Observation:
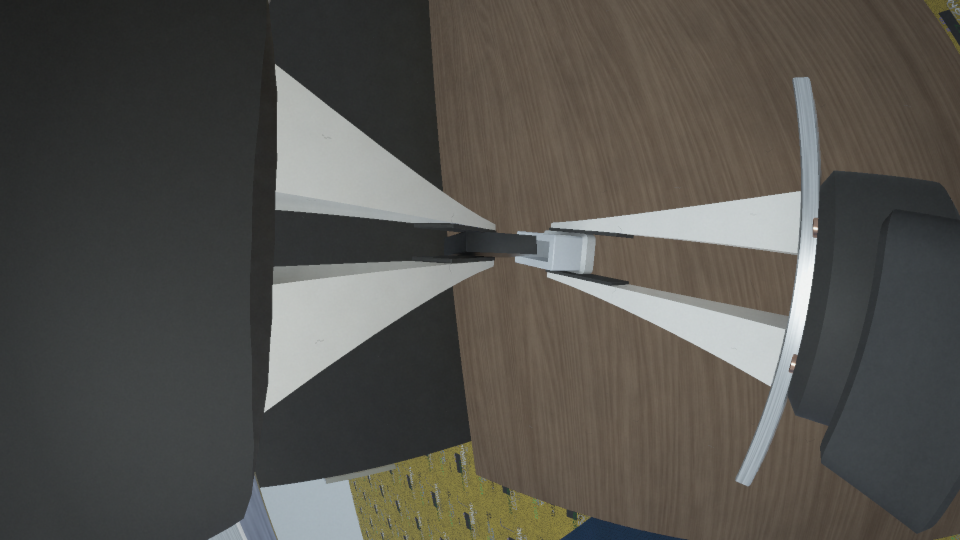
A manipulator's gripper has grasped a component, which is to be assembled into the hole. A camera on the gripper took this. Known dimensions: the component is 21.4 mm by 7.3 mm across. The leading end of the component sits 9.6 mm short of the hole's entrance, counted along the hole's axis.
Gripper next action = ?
Roll the component 10° clockwise, as seen from its back end. Shift the component 0.7 mm toward the bottom of the picture and 5.3 mm away from the viewer. Then push it straight in.
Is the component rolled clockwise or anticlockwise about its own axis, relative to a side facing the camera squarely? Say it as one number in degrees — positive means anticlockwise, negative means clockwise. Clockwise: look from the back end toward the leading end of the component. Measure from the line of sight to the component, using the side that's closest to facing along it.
6
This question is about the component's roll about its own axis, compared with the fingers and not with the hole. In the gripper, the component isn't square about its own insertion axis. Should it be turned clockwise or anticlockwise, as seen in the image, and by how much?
clockwise, 7°
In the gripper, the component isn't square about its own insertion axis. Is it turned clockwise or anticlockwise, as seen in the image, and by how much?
anticlockwise, 7°
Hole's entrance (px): (533, 249)
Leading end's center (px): (521, 247)
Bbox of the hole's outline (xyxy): [518, 238, 549, 262]
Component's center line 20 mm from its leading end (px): (478, 245)
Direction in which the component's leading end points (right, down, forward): [0.89, 0.01, 0.46]
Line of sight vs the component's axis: 56°
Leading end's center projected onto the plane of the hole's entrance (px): (540, 248)
